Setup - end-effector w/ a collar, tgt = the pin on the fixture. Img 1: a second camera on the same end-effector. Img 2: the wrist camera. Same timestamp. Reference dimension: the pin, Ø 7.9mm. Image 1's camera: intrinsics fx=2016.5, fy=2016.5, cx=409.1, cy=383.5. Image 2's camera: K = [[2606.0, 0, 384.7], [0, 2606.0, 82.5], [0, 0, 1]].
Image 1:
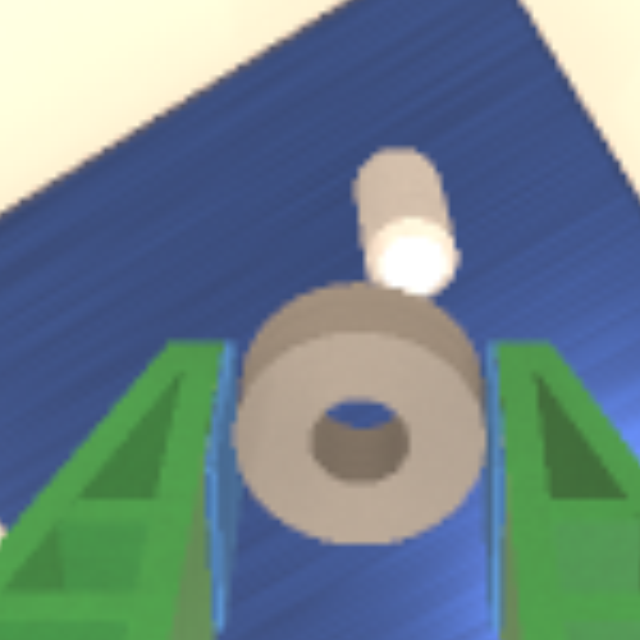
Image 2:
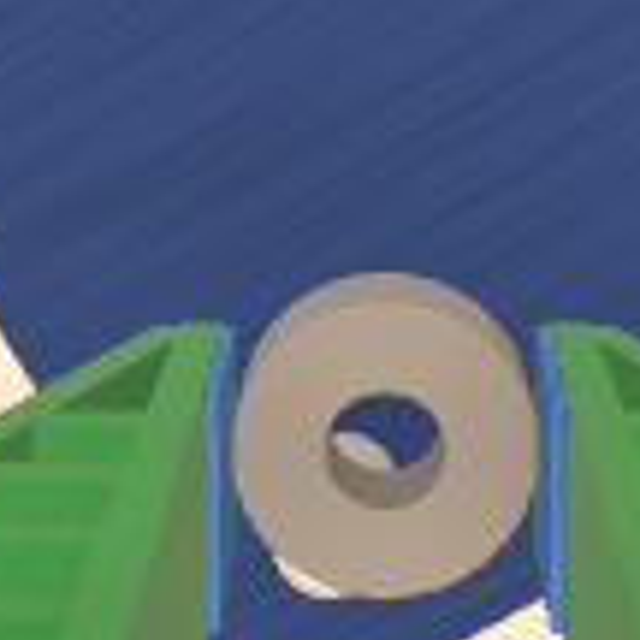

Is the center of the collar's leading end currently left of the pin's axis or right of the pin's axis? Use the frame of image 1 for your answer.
Left

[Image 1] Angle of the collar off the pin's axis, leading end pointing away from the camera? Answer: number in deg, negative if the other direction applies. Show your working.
If it were straight, the collar would be seen about 30° from end-on
It's seen about 31° from end-on
Its tail end leans 31 - 30 = 1° away from the camera, so its leading end points toward the camera
Answer: -1

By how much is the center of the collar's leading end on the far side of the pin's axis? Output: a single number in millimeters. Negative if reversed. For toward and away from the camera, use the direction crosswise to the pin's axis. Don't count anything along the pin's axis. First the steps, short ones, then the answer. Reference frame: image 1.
Image 1: leading end at (362, 387), pin at (412, 265)
Image 2: leading end at (385, 414), pin at (324, 552)
Let g be the gap along the axis, d the offset away from image 1's camera, and s the offset to the right in image 1
s ≈ -6.0 mm
In image 1 it looks 9.7 mm out along the axis: 0.45 g + 0.89 d + 0.03 s = 9.7
In image 2 it looks -10.7 mm out along the axis: 0.36 g - 0.85 d + 0.38 s = -10.7
Solving: g = 1.3 mm, d = 10.5 mm
Answer: 10.5

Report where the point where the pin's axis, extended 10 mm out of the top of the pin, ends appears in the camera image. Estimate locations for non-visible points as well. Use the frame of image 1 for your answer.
(423, 320)

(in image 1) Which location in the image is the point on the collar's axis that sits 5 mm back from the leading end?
(360, 417)

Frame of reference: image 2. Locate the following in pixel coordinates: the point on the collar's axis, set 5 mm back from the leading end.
(385, 434)

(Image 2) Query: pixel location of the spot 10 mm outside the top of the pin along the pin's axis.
(309, 603)

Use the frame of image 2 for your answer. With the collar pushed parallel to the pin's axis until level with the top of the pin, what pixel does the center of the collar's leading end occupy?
(386, 409)

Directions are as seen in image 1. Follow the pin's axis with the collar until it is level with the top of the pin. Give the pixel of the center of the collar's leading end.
(361, 380)
